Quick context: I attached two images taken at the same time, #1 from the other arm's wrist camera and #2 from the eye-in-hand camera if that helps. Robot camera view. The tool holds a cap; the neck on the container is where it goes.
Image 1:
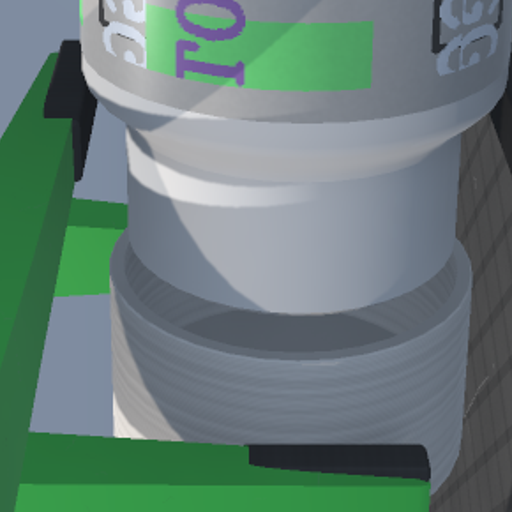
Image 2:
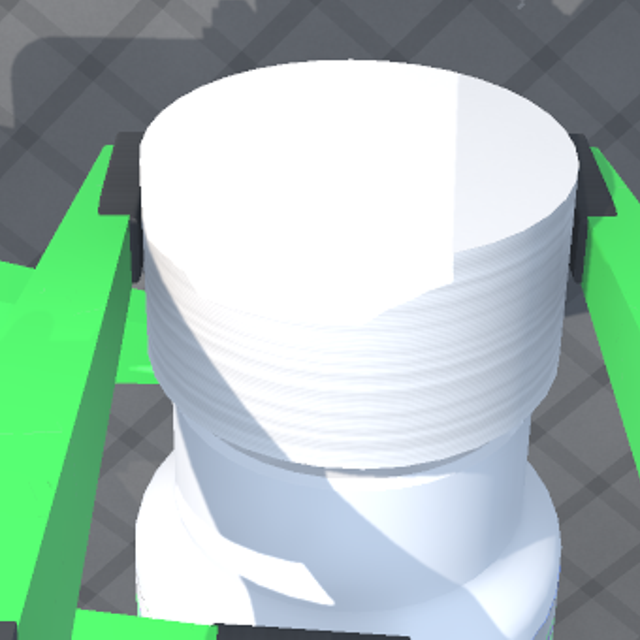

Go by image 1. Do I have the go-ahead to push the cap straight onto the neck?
Yes. It's lined up and straight, so guide it straight on.
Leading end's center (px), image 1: x=289, y=256
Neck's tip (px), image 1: x=290, y=230
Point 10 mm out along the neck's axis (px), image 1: x=289, y=293
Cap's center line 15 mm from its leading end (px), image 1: x=288, y=350
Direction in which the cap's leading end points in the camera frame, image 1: [0.01, -0.95, -0.30]
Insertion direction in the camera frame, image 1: [0.01, -0.95, -0.30]
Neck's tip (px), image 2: x=353, y=362
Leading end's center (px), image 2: x=353, y=334
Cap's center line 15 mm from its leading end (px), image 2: x=356, y=228
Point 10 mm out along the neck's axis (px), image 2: x=354, y=294
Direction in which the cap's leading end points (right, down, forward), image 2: [-0.02, 0.91, 0.40]
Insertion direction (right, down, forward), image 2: [-0.02, 0.91, 0.40]
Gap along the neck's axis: 4.1 mm
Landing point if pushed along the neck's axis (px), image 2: x=353, y=362
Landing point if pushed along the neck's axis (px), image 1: x=290, y=230

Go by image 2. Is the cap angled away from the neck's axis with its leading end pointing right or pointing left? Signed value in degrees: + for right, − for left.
0

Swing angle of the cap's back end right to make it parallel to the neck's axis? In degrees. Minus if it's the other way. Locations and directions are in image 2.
0
